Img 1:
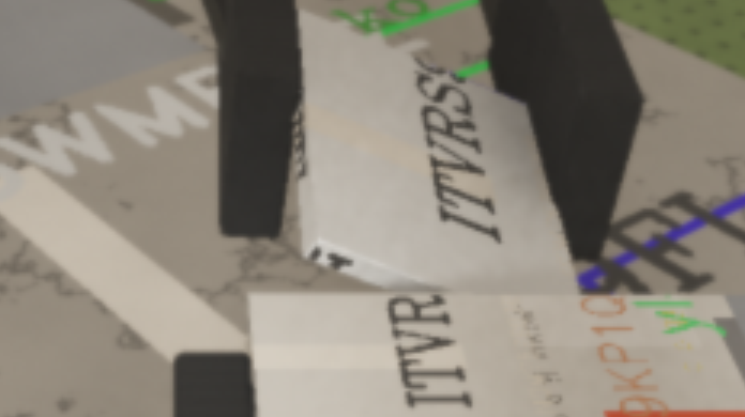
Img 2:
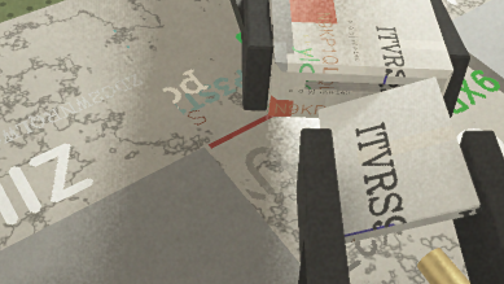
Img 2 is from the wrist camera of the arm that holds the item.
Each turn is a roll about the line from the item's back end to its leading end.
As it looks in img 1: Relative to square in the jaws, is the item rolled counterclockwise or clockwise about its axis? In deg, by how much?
21.7 deg clockwise

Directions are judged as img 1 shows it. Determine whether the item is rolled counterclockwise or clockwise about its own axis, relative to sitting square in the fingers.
clockwise

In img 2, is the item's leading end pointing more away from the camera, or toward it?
away

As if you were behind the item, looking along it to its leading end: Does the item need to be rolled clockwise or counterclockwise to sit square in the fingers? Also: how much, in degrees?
21.7 deg clockwise
